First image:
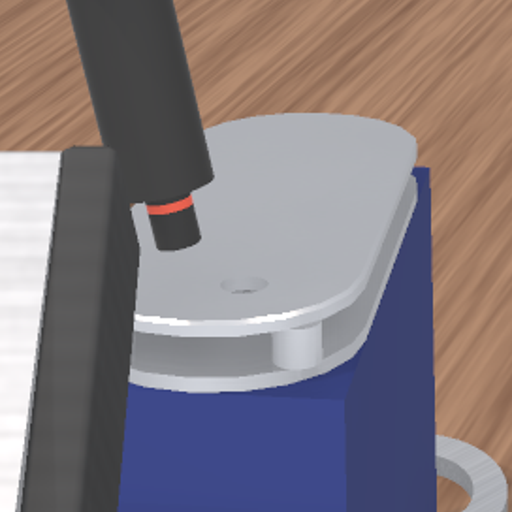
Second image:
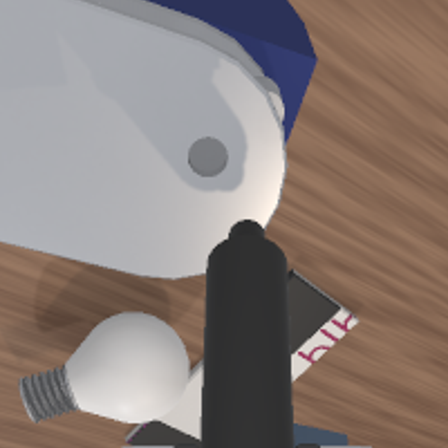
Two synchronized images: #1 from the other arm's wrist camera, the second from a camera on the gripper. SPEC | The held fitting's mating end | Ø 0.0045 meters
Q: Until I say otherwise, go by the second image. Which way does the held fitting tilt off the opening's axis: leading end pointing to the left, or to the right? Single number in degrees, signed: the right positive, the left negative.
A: 5.6
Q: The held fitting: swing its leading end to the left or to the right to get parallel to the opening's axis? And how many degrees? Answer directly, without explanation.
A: Left, 5.6°
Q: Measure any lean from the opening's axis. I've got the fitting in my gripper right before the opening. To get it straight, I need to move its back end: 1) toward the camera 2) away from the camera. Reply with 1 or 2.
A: 1
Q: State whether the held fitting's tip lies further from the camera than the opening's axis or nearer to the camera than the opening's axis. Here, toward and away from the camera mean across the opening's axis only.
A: Further
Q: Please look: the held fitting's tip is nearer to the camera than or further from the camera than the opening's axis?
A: Further
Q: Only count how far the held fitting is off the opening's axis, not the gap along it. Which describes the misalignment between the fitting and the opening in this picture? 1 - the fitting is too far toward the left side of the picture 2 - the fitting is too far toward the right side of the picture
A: 2
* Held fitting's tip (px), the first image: [179, 244]
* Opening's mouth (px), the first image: [244, 284]
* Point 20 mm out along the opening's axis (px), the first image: [236, 92]
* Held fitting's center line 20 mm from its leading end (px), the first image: [130, 43]
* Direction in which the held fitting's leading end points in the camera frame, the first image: [0.19, 0.93, 0.32]
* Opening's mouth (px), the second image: [208, 157]
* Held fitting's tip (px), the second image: [247, 233]
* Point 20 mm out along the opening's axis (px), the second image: [217, 247]
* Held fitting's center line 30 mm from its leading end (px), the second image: [247, 432]
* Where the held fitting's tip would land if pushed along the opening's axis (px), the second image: [243, 207]
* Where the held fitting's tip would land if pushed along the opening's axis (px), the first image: [182, 304]
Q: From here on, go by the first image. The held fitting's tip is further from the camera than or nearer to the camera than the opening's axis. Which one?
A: Nearer
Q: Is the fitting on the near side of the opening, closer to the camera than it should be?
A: Yes
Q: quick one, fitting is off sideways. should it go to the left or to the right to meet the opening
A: to the right
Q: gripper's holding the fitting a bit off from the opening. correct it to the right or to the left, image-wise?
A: to the right
